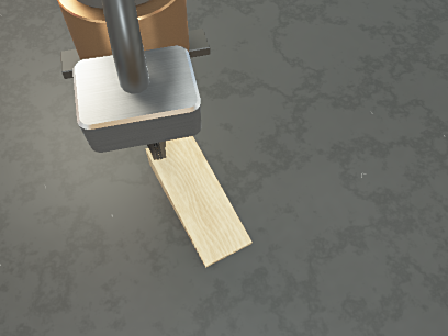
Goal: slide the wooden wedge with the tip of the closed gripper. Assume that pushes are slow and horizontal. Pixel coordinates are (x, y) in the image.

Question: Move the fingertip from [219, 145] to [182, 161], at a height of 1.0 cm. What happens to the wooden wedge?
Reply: It slides, and turns counterclockwise by about 20° (seen from above).
